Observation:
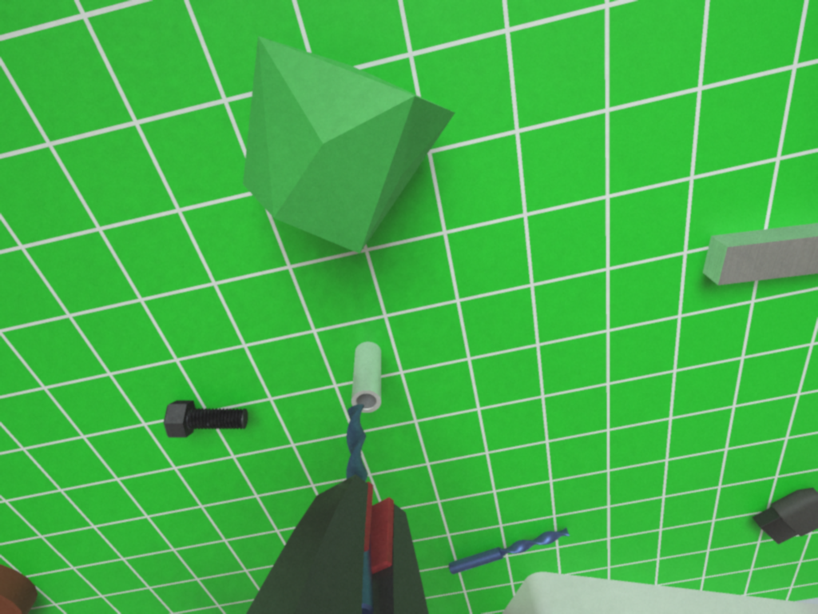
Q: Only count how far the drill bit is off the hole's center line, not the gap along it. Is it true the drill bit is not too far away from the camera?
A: Yes
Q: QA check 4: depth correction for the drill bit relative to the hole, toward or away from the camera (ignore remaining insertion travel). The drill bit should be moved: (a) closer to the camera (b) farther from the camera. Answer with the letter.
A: b
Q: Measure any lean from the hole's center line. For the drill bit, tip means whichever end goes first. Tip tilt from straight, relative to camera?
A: 3° away from the camera.
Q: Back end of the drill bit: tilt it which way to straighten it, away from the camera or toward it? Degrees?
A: Away from the camera, 3°
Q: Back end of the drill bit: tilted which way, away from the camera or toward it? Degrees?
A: Toward the camera, 3°
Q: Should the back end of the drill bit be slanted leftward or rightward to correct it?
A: It should be slanted leftward.
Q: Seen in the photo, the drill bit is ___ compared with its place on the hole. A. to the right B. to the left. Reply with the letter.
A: B
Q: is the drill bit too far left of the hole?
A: yes
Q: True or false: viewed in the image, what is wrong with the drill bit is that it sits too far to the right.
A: False
